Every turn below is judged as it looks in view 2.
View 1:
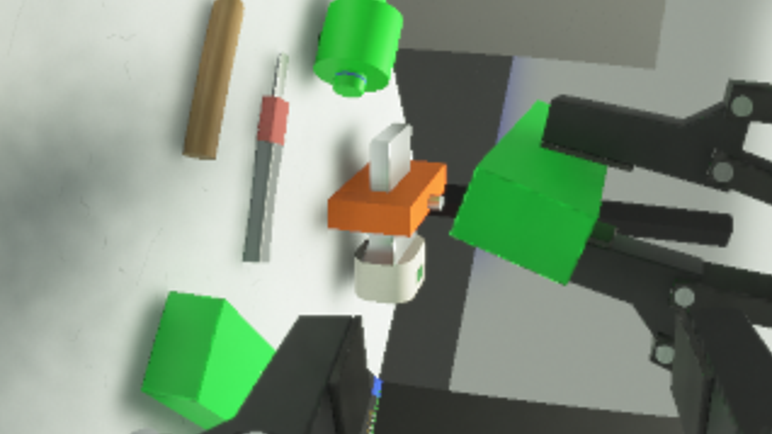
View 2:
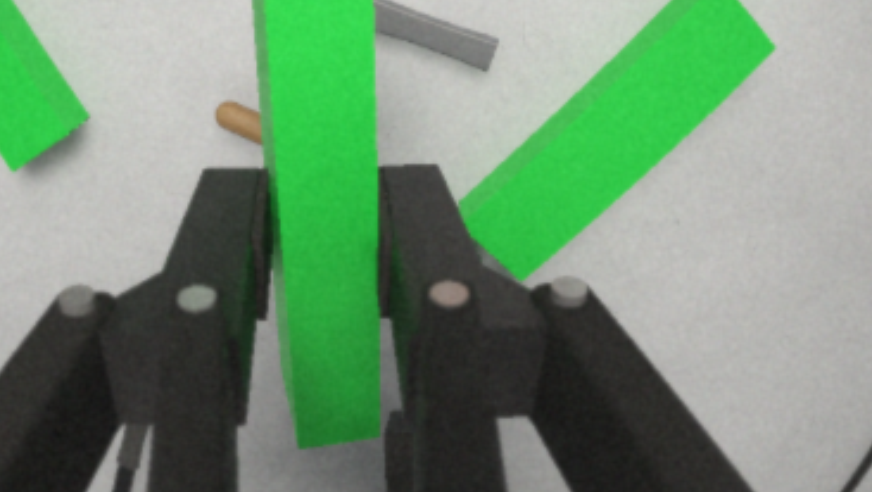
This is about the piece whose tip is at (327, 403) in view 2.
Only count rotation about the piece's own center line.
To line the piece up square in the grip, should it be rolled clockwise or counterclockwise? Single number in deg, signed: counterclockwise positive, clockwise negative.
-9

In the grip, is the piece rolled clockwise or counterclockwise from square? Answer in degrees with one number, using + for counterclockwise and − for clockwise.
9
